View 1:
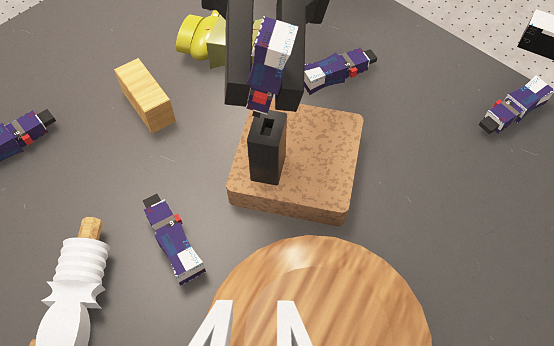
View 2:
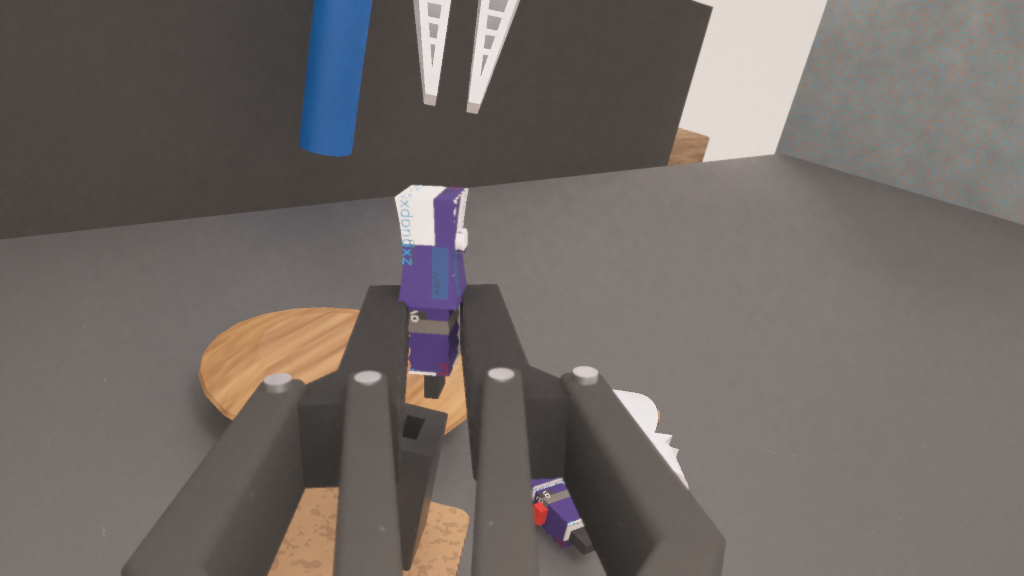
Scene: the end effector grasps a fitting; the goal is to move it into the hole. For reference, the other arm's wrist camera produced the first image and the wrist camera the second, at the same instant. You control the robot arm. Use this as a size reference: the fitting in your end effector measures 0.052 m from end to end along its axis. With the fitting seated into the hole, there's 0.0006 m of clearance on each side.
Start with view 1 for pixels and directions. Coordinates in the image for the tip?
[257, 109]
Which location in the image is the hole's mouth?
[267, 126]
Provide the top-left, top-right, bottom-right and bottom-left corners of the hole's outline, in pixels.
[264, 118], [274, 119], [269, 136], [260, 134]
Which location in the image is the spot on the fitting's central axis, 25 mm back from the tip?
[266, 77]
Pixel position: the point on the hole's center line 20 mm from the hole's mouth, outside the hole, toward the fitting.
[266, 101]
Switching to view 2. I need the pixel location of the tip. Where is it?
[435, 391]
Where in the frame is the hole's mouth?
[411, 426]
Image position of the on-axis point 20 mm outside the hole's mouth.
[423, 360]
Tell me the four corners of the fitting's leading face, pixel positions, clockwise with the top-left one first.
[432, 383], [445, 384], [438, 399], [424, 398]
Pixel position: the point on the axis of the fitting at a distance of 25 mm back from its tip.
[434, 299]
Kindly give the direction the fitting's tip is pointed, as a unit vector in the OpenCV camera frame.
[-0.02, 0.95, 0.32]
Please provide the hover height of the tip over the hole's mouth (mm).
12 mm
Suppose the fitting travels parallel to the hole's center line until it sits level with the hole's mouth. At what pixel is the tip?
[427, 430]
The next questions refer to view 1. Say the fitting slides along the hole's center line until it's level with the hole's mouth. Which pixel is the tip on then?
[258, 125]
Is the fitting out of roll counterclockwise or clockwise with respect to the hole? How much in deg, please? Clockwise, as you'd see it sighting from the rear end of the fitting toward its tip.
Clockwise, 1°
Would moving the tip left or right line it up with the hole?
Right
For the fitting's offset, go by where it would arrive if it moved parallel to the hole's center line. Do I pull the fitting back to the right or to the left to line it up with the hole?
right
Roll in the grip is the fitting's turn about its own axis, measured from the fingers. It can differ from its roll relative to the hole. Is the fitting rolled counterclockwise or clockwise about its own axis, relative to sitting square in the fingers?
Clockwise
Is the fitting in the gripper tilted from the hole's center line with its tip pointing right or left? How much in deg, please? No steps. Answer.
Left, 10°
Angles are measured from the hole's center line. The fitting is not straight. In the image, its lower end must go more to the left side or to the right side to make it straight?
right
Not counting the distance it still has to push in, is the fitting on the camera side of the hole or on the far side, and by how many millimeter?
On the far side, 1 mm.
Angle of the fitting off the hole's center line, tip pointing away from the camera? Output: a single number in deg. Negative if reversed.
+5
